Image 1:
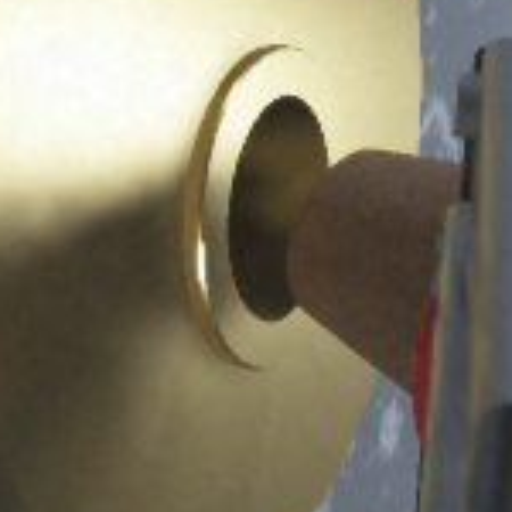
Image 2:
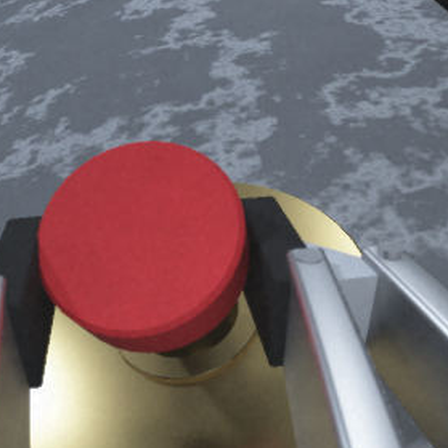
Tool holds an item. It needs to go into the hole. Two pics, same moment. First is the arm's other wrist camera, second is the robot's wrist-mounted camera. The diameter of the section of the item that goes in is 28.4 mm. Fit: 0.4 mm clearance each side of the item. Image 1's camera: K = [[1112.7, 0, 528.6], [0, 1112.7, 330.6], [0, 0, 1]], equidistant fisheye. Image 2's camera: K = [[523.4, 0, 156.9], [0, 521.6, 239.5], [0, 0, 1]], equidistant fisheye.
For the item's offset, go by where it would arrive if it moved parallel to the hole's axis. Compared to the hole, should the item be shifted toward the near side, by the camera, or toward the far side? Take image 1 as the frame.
Toward the far side, 2.8 mm.
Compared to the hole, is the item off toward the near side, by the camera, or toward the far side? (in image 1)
Toward the near side, 2.8 mm.
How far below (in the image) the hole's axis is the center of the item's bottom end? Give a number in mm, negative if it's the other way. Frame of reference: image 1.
2.4
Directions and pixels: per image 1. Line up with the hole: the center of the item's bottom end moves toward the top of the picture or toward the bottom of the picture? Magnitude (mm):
2.4 mm up
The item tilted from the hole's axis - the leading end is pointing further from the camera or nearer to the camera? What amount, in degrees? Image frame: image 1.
17 degrees further
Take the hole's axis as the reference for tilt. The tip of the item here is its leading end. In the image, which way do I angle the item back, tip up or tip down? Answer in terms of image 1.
Tip down
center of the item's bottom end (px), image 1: [352, 235]
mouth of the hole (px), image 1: [283, 209]
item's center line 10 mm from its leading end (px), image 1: [414, 262]
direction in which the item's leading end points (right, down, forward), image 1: [-0.81, -0.36, 0.46]
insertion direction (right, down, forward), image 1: [-0.97, -0.12, 0.22]
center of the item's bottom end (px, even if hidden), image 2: [176, 297]
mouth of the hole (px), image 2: [185, 312]
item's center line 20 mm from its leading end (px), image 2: [159, 269]
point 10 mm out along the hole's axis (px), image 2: [176, 289]
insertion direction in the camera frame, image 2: [0.27, 0.70, 0.66]
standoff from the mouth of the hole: 11.1 mm
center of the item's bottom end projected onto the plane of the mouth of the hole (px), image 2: [187, 323]
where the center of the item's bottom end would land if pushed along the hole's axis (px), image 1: [271, 227]
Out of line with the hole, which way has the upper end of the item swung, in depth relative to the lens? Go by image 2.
Toward the lens
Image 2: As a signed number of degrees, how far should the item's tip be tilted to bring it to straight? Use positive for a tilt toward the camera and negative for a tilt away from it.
+21°
